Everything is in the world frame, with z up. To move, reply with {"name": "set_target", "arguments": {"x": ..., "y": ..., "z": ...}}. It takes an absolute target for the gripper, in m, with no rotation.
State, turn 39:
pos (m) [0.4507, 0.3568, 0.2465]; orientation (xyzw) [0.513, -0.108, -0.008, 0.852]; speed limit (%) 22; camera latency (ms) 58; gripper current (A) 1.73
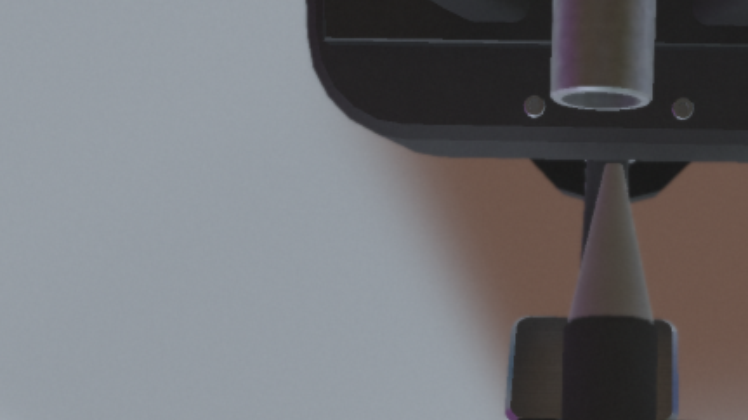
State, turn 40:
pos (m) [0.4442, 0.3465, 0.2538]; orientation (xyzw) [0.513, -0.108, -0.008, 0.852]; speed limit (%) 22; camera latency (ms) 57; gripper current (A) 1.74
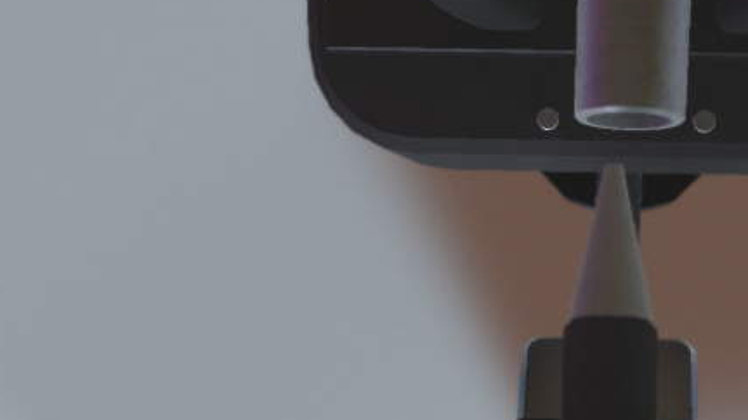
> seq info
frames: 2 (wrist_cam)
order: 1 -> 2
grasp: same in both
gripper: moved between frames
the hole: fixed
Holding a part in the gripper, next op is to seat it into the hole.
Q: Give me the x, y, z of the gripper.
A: [0.4442, 0.3465, 0.2538]

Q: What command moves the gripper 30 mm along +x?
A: {"name": "set_target", "arguments": {"x": 0.4742, "y": 0.3465, "z": 0.2538}}

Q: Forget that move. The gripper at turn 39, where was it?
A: [0.4507, 0.3568, 0.2465]

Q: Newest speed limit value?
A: 22%
